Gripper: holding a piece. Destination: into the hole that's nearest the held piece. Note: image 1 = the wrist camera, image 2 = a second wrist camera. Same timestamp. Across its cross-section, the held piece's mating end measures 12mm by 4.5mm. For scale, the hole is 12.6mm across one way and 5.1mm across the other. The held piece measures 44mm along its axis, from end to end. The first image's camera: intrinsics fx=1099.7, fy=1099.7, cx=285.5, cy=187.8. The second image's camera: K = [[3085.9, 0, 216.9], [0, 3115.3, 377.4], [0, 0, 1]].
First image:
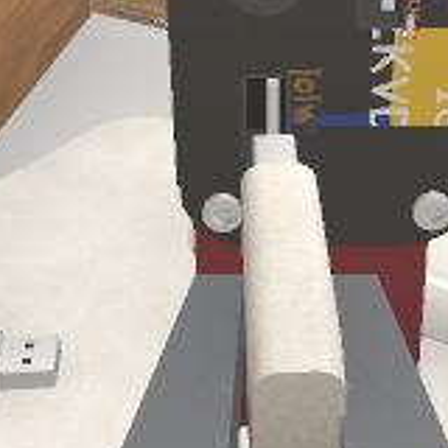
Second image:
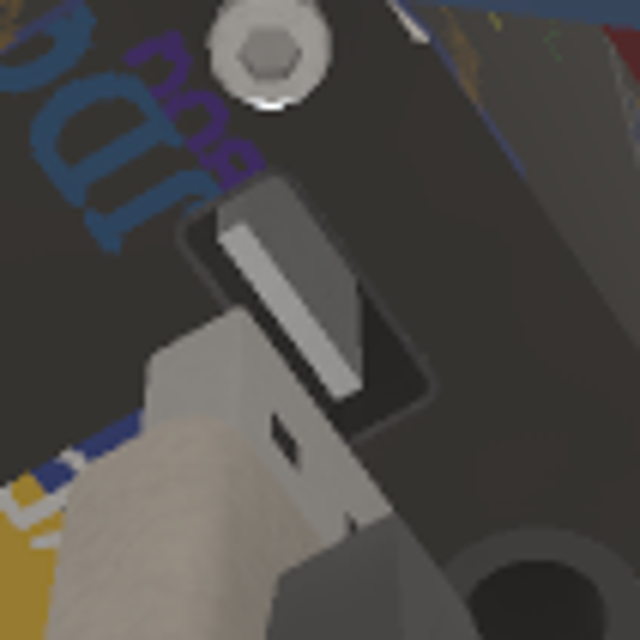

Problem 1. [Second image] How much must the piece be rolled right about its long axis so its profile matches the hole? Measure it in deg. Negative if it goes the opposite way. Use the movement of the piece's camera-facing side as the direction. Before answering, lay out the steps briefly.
Across its leading end, its midline runs from (230, 465) to (325, 414)
Matched to the hole, that would run from (230, 465) to (325, 414)
So it's rolled about 0°
Final answer: 0
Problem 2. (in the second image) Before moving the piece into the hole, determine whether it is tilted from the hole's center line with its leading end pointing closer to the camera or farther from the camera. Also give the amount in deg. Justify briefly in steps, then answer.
If it were straight, the piece would be seen about 31° from end-on
It's seen about 32° from end-on
Its rear end leans 32 - 31 = 1° farther from the camera, so its leading end points closer to the camera
Final answer: closer, 1 degree
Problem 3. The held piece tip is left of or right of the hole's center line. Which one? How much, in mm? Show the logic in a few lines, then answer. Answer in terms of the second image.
Leading end at (277, 440), hole at (308, 311)
Gap along the axis ≈ 11.6 mm
Pushed straight in, it lands at (276, 301)
Its miss has a component of 31.7 px left
Scale that way ≈ 23.16 px/mm
Offset = 31.7 / 23.16 = 1.4 mm
Final answer: left, 1.4 mm
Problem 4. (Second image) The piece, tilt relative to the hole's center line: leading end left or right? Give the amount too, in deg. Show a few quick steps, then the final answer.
Leading end at (277, 440)
10 mm back along its center line: (270, 583)
If it were straight, that would be at (279, 579)
The difference has a component of 9.0 px left
At about 26.96 px/mm, that's 9.0 / 26.96 = 0.3 mm
Its rear end leans asin(0.3 / 10) = 2° that way, so its leading end points right
Final answer: right, 2 degrees
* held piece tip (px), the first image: (273, 182)
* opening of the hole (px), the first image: (265, 126)
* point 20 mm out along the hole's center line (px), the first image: (265, 212)
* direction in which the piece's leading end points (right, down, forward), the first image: [-0.05, -0.49, 0.87]
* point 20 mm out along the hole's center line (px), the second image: (315, 566)
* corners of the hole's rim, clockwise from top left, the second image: (178, 230), (278, 170), (435, 390), (337, 445)
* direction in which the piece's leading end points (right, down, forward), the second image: [0.05, -0.51, 0.86]
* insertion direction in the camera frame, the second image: [0.01, -0.49, 0.87]
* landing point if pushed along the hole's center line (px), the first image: (273, 135)
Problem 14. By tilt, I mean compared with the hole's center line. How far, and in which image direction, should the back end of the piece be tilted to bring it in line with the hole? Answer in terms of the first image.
2° to the left
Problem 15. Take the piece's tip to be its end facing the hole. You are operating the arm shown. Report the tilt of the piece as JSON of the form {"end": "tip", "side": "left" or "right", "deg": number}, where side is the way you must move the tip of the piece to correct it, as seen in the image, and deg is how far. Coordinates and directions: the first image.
{"end": "tip", "side": "right", "deg": 2}
